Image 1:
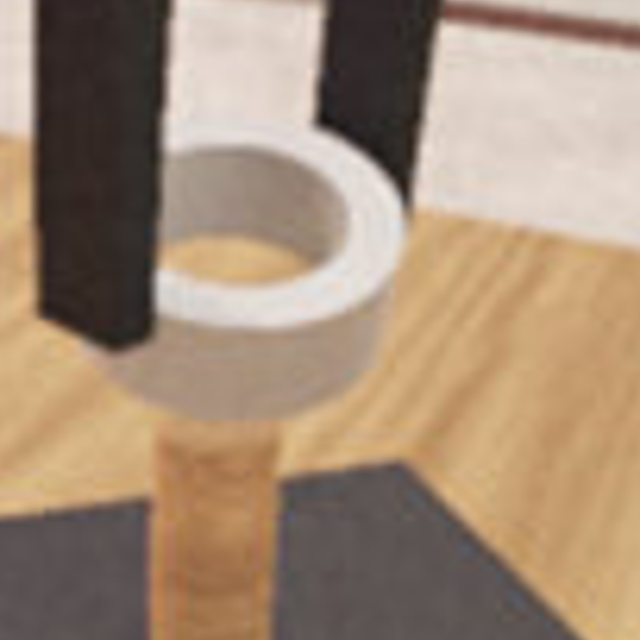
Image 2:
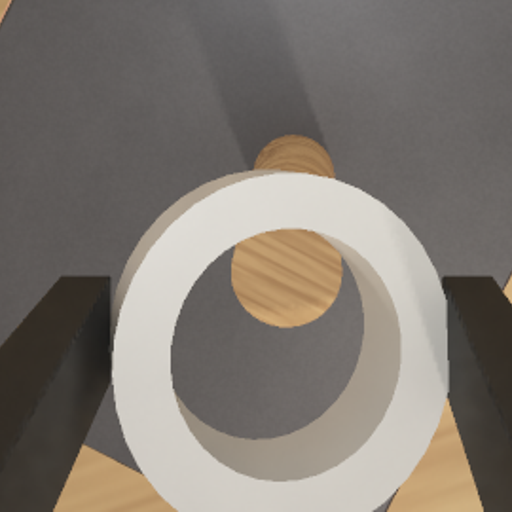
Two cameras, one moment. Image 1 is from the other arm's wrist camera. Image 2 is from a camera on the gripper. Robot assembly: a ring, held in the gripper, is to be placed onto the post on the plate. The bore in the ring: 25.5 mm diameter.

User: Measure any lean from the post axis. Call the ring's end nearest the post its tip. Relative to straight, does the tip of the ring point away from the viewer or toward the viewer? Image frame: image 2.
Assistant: away
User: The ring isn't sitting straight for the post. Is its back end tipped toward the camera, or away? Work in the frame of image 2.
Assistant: Toward
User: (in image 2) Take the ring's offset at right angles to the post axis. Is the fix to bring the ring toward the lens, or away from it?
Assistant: Toward the lens, 2 mm.
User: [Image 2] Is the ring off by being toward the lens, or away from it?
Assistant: Away from the lens, 2 mm.
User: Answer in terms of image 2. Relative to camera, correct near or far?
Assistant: Near
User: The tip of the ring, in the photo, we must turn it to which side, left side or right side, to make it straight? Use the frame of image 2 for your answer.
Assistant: right
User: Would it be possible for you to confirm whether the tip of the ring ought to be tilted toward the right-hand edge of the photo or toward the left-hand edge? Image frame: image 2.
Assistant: It ought to be tilted toward the right-hand edge.
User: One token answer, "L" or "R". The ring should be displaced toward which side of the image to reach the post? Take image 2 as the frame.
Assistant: R
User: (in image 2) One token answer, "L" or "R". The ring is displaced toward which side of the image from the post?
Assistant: L
